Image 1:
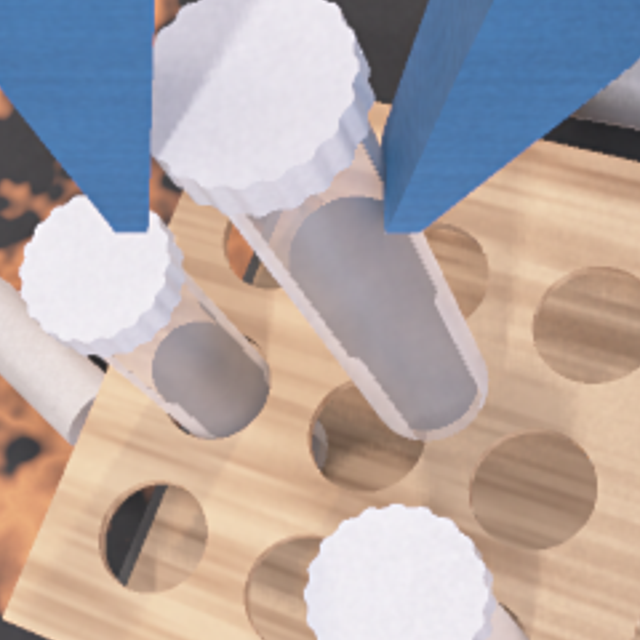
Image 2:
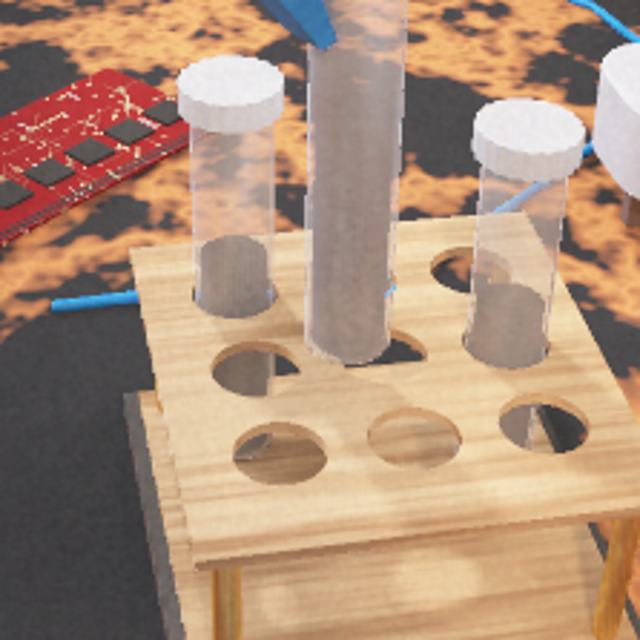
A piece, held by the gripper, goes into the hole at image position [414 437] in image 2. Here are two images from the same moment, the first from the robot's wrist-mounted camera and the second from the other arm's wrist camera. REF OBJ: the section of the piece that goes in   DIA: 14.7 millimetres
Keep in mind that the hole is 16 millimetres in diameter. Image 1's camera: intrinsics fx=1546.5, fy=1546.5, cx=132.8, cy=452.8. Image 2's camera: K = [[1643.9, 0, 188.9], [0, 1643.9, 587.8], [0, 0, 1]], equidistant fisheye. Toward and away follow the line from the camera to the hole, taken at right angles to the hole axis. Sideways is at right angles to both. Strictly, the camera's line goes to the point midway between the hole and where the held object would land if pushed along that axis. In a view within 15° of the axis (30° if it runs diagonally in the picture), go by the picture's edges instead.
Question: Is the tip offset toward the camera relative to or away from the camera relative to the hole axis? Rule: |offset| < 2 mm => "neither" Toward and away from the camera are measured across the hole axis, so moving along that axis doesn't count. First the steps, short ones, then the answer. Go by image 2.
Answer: Image 2: tip at (346, 341), hole at (414, 437)
Image 1: tip at (430, 386), hole at (429, 278)
Let g be the gap along the axis, d the offset away from image 2's camera, and s the offset to the right in image 2
s ≈ -12.4 mm
In image 2 it looks 15.4 mm out along the axis: 0.76 g + 0.65 d + 0.02 s = 15.4
In image 1 it looks -5.8 mm across the axis (right is positive): -0.88 d - 0.48 s = -5.8
Solving: g = 9.2 mm, d = 13.4 mm
Answer: Away

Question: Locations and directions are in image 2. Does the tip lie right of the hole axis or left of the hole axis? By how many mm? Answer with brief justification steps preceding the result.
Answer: Tip at (346, 341), hole at (414, 437)
Gap along the axis ≈ 9.1 mm
Pushed straight in, it lands at (345, 382)
Its miss has a component of 72.5 px left
Scale that way ≈ 5.86 px/mm
Offset = 72.5 / 5.86 = 12.4 mm
Answer: Left, 12.4 mm
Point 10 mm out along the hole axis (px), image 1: (415, 250)
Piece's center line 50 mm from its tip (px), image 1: (337, 234)
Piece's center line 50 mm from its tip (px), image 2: (355, 82)
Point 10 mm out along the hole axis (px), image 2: (418, 391)
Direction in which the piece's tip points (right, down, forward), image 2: [0.03, 0.69, 0.72]
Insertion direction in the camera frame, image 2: [0.03, 0.69, 0.72]
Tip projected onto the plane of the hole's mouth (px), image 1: (443, 407)
